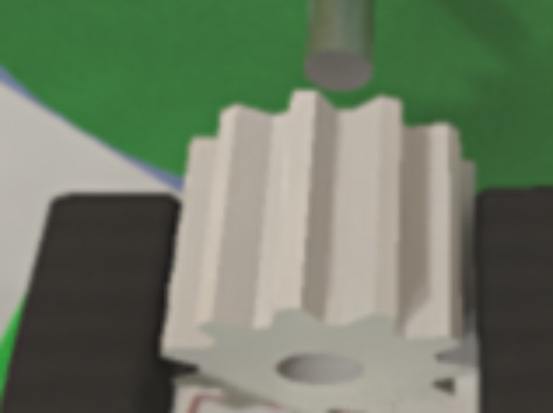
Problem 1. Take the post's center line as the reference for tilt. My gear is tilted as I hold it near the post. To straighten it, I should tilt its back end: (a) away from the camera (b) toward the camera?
b

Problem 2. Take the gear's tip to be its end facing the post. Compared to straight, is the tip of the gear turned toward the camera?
Yes

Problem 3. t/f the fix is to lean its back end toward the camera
true
